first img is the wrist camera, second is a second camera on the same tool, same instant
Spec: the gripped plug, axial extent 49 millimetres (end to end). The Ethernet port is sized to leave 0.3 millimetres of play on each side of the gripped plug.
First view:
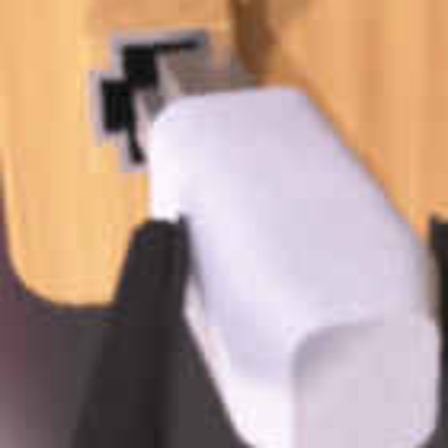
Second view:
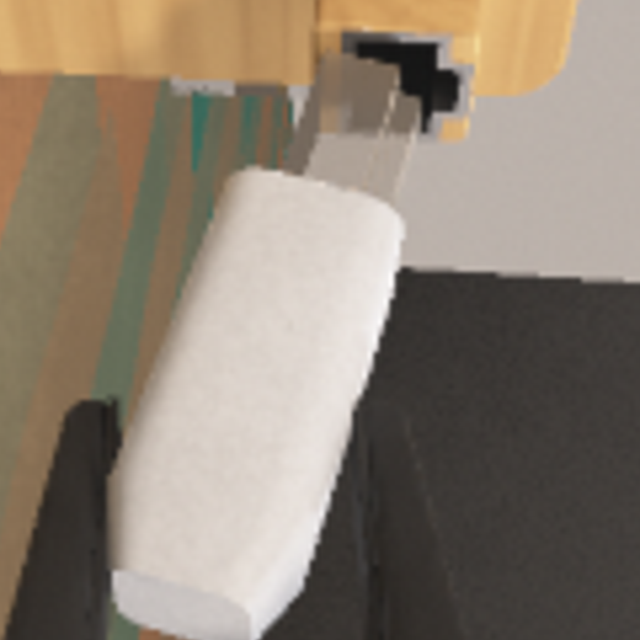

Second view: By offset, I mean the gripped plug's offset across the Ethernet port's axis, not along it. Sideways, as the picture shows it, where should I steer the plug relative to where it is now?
Further right
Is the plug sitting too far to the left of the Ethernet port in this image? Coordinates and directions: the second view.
Yes
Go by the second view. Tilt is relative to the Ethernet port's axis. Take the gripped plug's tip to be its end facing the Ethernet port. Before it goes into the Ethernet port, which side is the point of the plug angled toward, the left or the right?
It's angled toward the right.
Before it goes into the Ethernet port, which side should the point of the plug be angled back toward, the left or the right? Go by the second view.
It should be angled back toward the left.
